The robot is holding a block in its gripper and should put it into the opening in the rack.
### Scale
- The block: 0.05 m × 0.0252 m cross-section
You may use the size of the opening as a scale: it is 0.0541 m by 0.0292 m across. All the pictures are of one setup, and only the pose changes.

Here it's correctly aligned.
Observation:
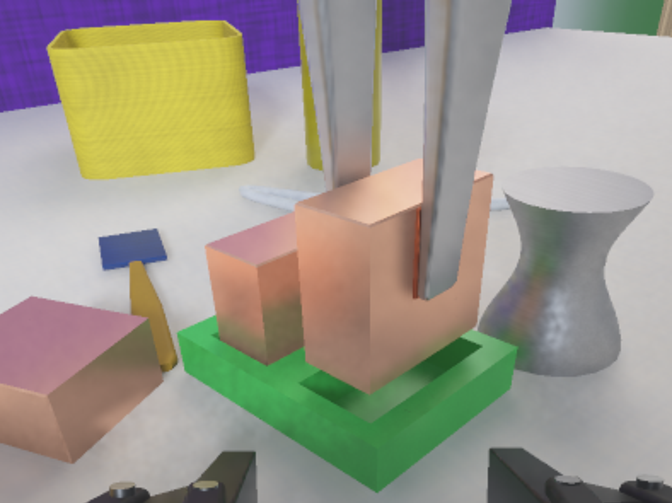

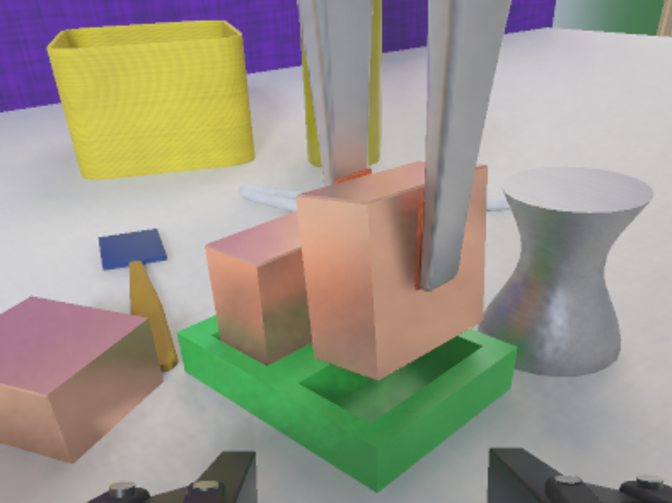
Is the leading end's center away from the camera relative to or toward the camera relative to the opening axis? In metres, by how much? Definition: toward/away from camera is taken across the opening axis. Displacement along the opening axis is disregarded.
Away, 0.0027 m

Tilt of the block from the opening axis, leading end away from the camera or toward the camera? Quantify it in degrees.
Toward, 6.7 deg

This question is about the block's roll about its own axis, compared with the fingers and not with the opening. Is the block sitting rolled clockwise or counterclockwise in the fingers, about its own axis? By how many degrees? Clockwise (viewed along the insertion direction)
Clockwise, 0.2 deg

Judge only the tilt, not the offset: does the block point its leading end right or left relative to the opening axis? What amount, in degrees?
Right, 3.7 deg

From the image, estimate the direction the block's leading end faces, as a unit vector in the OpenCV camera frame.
[0.09, 0.87, 0.49]

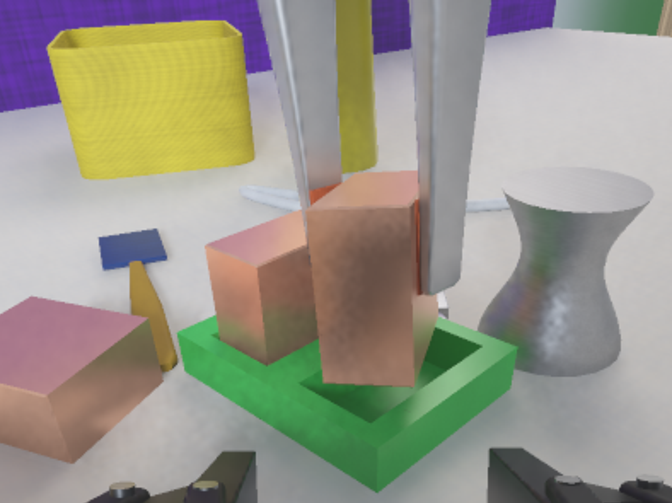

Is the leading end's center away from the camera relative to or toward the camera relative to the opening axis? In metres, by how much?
Toward, 0.0009 m

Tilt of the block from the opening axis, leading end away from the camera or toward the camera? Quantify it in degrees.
Toward, 7.7 deg

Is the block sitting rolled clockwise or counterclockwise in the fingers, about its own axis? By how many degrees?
Counterclockwise, 29.8 deg

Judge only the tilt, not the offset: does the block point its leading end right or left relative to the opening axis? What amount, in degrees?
Right, 3.5 deg

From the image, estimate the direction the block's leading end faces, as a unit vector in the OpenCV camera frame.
[0.08, 0.87, 0.48]
